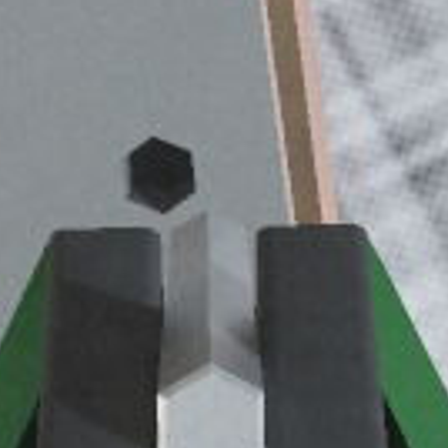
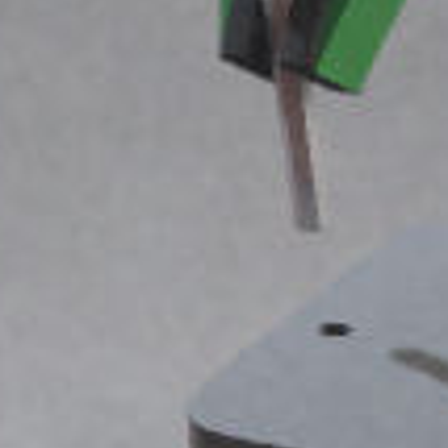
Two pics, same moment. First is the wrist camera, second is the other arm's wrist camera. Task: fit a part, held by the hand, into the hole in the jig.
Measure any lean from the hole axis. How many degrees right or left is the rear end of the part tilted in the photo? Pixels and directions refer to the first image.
2.2° right.
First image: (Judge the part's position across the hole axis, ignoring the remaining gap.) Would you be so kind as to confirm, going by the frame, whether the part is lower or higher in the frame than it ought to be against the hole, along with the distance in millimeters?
Lower, 1 mm
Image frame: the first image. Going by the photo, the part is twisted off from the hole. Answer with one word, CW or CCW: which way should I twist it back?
CCW
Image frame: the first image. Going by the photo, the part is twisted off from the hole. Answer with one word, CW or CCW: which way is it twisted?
CW
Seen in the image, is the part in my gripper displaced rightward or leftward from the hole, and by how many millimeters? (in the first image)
Rightward, 4 mm
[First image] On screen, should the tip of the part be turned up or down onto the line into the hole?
up
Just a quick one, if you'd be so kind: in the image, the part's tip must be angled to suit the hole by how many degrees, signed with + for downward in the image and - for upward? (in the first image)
-6.0°
